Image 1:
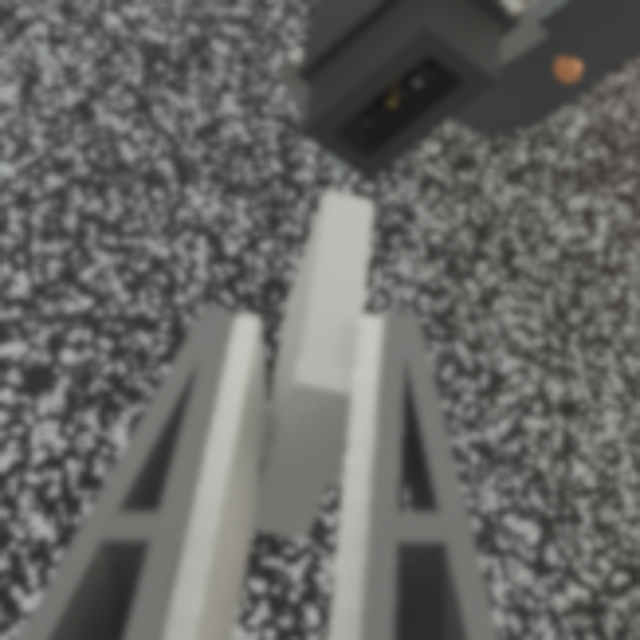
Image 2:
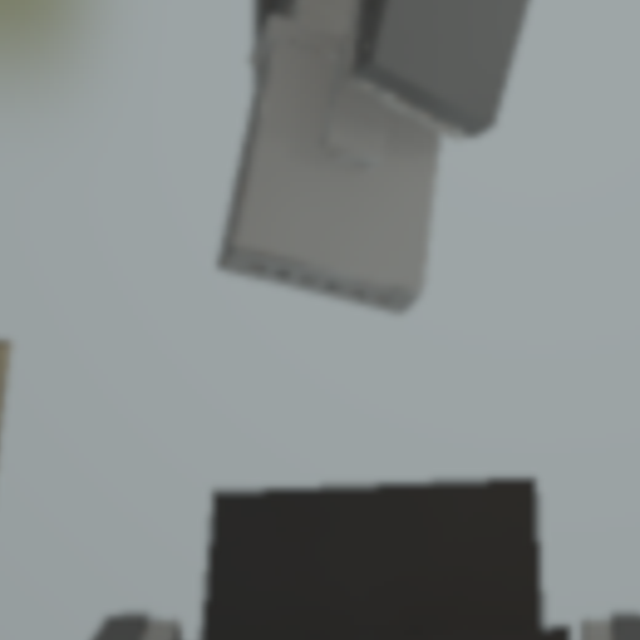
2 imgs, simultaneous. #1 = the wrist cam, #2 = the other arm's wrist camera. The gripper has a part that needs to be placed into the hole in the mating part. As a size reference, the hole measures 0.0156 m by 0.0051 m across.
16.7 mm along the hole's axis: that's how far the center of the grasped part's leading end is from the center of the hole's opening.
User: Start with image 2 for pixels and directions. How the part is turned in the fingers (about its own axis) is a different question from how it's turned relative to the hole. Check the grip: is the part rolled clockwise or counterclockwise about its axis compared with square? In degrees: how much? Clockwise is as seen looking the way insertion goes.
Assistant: 17° clockwise
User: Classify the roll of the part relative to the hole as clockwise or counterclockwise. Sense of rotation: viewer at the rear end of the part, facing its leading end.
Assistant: Counterclockwise
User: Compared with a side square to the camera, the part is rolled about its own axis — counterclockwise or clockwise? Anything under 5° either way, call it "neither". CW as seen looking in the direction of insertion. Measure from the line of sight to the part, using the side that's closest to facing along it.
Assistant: Counterclockwise
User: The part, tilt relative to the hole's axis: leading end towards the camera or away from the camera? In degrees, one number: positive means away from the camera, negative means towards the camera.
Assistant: 0
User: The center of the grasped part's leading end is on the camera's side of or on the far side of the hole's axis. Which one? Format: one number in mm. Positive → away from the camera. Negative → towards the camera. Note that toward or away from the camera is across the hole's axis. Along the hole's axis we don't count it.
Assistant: +2.3
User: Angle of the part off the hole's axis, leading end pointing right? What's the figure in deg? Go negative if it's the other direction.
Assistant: -6
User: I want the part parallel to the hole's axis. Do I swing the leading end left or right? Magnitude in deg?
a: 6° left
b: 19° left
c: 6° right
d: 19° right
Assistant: c
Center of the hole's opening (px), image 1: x=397, y=108
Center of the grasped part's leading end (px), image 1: x=329, y=253
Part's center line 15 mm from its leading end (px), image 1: x=309, y=399
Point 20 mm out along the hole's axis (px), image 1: x=374, y=268
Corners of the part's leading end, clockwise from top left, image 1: x=325, y=187, x=374, y=198, x=332, y=316, x=286, y=305
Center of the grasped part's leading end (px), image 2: x=320, y=283
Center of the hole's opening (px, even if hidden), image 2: x=381, y=504
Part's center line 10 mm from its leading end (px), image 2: x=339, y=166
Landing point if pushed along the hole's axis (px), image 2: x=310, y=515
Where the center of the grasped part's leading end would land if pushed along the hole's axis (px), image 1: x=353, y=123
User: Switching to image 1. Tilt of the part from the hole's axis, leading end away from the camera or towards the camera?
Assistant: Away
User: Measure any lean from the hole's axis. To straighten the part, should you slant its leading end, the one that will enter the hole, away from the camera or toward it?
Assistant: toward
